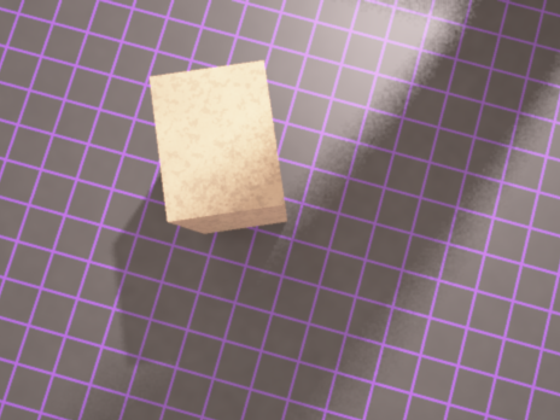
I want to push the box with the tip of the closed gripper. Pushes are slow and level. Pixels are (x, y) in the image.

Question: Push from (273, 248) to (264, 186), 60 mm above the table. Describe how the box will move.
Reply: It slides, and turns counterclockwise by about 15° (seen from above).
